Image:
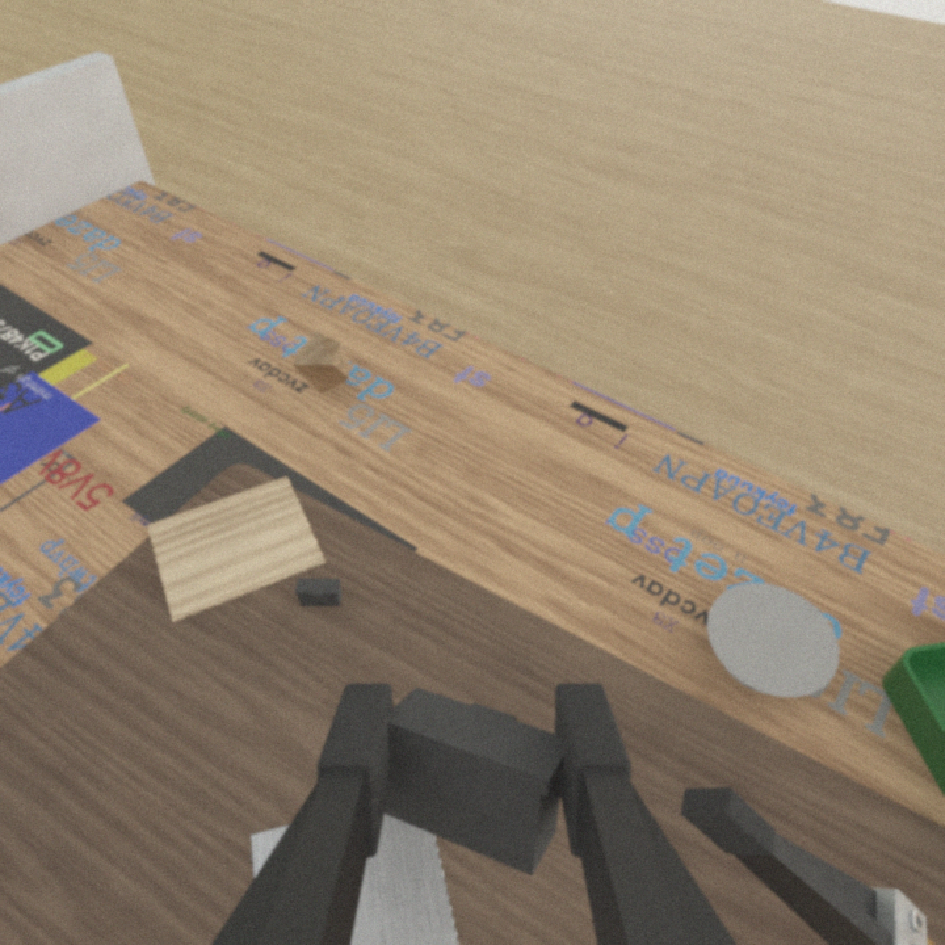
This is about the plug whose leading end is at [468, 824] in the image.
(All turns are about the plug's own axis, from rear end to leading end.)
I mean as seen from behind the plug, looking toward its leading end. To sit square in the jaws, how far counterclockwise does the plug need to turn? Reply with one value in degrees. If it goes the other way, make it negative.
26
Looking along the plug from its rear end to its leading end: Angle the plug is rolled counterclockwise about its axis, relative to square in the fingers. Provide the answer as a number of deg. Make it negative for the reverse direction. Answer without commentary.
-26
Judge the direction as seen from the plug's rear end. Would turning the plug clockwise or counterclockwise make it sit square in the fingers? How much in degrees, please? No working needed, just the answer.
26° counterclockwise
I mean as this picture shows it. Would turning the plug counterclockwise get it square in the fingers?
yes
